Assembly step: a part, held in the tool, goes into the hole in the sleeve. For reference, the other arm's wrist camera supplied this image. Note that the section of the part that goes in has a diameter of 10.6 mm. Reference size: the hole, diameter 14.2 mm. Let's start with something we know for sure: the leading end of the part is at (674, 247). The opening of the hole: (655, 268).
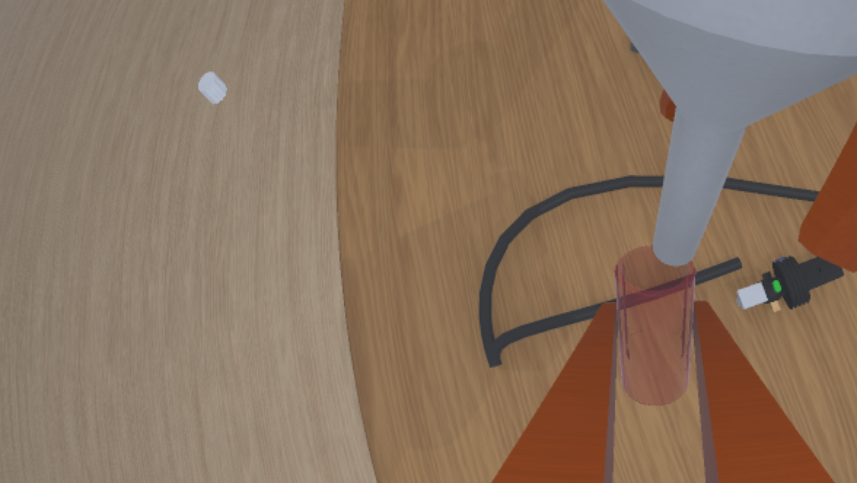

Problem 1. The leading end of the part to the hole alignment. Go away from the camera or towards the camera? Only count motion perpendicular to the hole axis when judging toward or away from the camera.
away

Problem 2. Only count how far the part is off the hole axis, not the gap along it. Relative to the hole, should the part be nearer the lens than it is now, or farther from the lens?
Farther

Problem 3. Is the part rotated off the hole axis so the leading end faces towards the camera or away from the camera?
away

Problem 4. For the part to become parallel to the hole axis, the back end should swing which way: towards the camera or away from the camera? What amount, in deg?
away, 21°

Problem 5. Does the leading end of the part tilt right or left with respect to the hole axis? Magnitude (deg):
left, 7°
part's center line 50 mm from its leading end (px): (733, 35)
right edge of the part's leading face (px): (695, 248)
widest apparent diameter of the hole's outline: 66 px
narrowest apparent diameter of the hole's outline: 42 px
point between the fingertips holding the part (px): (736, 175)
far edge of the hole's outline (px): (655, 248)
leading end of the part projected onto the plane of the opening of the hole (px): (673, 285)
